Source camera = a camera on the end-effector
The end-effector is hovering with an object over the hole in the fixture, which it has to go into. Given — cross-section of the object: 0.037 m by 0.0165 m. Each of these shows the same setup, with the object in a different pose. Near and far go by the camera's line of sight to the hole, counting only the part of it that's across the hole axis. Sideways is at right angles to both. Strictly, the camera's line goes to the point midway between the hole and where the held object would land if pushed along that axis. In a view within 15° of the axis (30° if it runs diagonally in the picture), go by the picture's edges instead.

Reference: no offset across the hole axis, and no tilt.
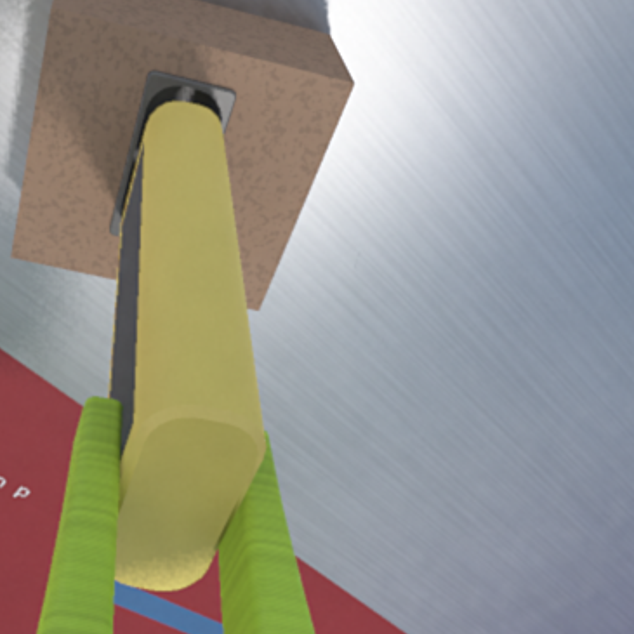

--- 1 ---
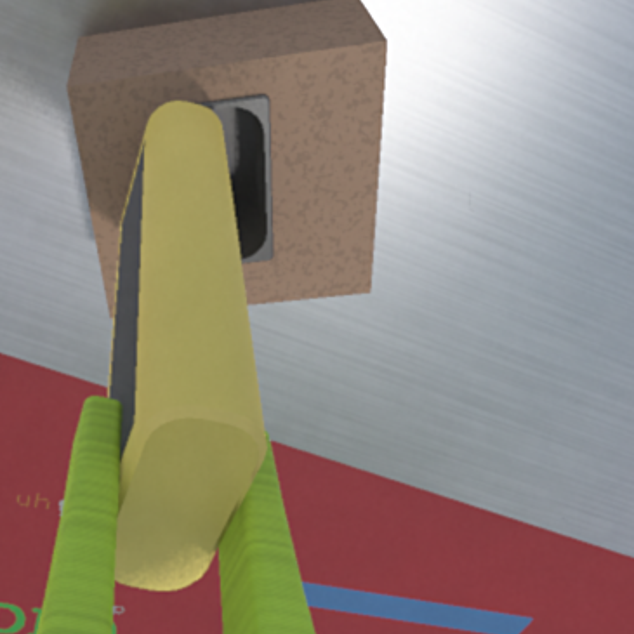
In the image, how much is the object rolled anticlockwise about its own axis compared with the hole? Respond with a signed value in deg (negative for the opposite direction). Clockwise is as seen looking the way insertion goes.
-22.0
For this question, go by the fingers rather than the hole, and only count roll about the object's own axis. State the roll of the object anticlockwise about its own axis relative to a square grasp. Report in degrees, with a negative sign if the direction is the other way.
-0.5
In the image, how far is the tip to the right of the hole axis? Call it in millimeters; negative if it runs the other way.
-13
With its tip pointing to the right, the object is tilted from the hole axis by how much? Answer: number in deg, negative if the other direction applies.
0.0
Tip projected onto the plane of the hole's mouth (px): (169, 176)
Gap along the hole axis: 3 mm

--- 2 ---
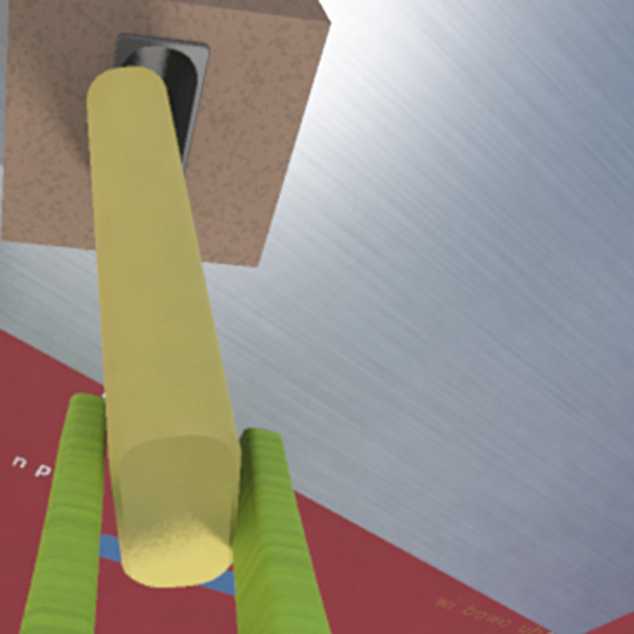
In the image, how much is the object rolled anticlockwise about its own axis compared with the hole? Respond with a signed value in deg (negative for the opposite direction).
11.7
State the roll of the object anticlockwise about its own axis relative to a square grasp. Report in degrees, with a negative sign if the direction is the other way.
16.9
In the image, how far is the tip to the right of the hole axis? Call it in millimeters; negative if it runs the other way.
-4
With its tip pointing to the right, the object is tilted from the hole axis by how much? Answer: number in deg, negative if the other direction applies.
-2.5
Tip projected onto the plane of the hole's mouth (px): (129, 131)
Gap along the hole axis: 8 mm

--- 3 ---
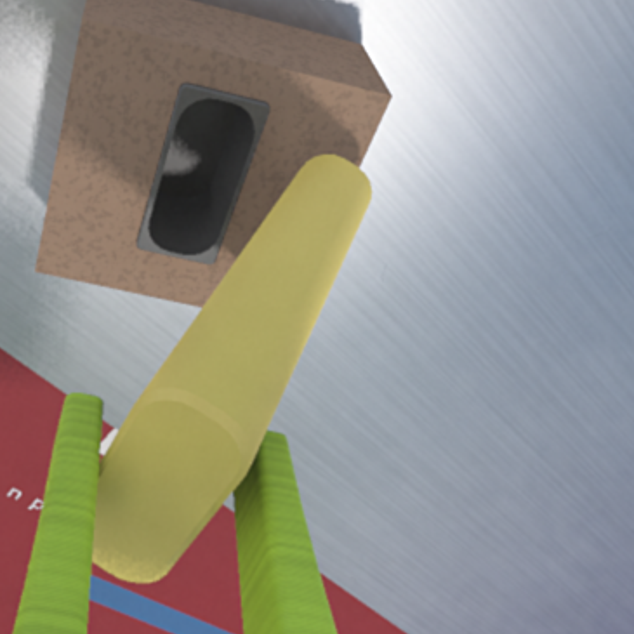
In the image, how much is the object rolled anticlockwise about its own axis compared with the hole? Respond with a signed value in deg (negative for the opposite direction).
-9.7
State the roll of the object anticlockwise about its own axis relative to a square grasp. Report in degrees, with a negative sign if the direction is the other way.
-9.9
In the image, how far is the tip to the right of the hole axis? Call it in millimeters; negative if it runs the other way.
21
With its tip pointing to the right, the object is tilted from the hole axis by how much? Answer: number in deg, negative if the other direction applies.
18.3
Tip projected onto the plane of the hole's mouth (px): (301, 217)
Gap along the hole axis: 7 mm

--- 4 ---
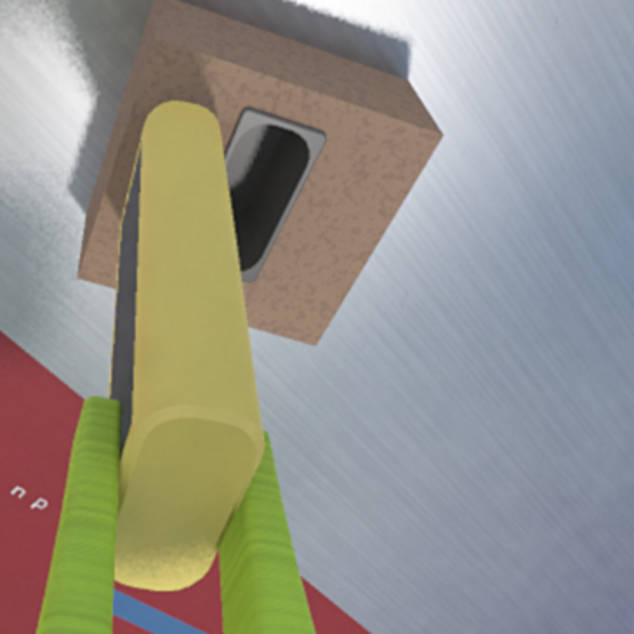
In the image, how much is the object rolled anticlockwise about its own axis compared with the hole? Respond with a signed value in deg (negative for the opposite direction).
5.3
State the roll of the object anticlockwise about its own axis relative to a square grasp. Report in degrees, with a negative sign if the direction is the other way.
1.0
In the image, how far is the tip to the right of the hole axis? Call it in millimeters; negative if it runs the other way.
-18
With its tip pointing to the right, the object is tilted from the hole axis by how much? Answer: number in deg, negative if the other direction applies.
-0.1
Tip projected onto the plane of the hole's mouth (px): (167, 175)
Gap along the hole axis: 3 mm

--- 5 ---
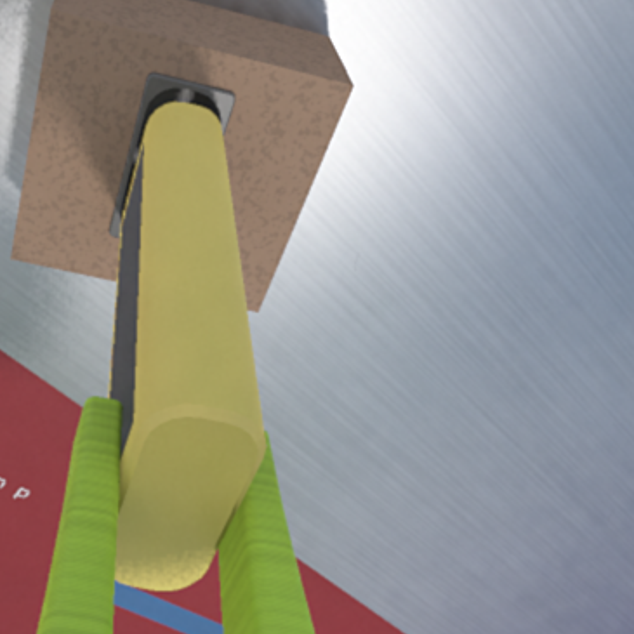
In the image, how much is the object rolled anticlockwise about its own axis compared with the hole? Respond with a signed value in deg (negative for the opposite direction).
0.0
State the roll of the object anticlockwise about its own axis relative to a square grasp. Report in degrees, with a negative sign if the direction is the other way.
0.0
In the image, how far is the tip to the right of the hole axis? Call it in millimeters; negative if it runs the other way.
0
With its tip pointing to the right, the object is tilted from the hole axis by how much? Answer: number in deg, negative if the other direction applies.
0.0
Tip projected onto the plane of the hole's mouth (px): (168, 169)
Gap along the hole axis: 7 mm

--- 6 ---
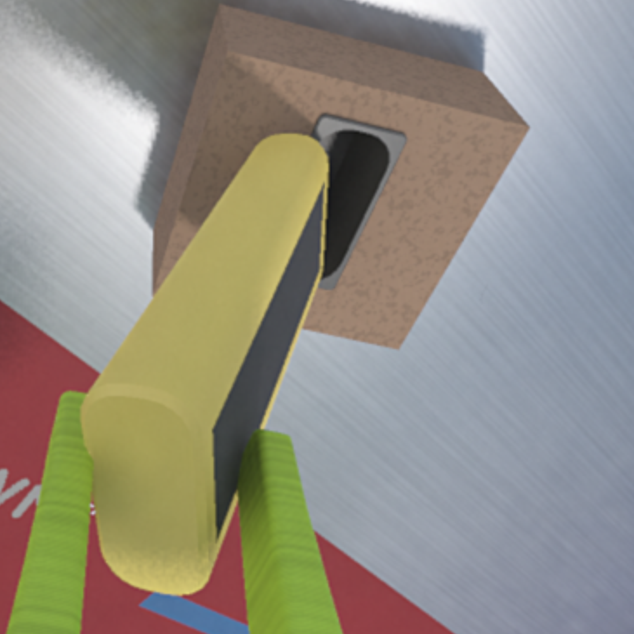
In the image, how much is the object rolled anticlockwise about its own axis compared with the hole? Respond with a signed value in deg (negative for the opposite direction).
19.8
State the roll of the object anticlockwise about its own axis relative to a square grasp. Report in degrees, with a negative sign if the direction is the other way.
19.8
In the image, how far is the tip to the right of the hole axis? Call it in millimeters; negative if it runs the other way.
-9
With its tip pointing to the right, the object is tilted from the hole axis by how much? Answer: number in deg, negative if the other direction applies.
15.5
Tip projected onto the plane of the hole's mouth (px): (286, 208)
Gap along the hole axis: 4 mm
